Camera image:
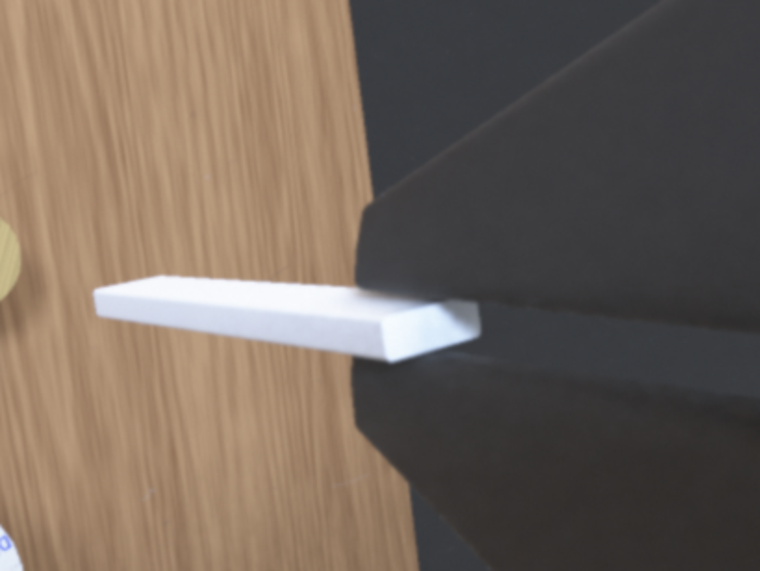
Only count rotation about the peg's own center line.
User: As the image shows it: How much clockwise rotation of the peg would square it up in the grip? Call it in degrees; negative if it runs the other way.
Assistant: 11.7
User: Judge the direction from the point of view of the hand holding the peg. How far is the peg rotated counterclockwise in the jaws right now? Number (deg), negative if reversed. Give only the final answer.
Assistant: 11.7
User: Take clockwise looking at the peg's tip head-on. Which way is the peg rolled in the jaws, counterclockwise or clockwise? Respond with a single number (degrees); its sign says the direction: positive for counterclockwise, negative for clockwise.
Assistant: -11.7
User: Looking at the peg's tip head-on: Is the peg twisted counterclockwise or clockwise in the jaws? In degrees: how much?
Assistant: Clockwise, 11.7°
